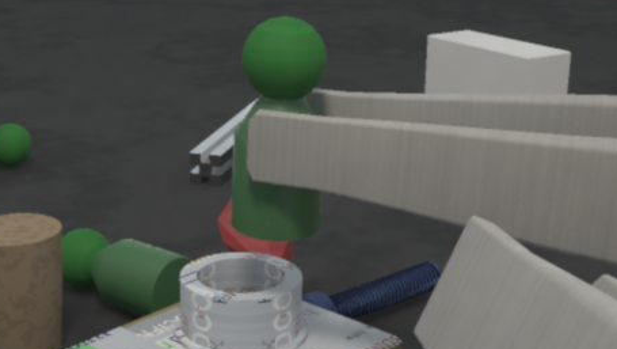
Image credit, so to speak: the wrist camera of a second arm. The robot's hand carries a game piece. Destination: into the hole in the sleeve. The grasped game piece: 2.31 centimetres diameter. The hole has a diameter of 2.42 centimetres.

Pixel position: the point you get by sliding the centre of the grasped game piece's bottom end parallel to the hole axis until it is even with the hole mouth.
x=274, y=290

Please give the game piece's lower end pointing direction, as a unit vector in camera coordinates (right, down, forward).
[-0.03, 0.95, 0.31]

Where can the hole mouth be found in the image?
x=240, y=275

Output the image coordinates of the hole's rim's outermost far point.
x=241, y=258

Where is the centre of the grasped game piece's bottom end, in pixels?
x=275, y=225

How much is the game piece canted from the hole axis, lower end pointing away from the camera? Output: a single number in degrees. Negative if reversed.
0

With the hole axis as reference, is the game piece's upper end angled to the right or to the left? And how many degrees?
Right, 2°

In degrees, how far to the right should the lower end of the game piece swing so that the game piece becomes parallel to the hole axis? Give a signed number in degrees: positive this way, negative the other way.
2

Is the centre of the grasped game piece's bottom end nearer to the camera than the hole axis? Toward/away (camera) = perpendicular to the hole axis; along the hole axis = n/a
Yes

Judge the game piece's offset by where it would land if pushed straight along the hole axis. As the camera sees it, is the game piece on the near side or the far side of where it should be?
the near side

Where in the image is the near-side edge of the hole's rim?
x=240, y=293
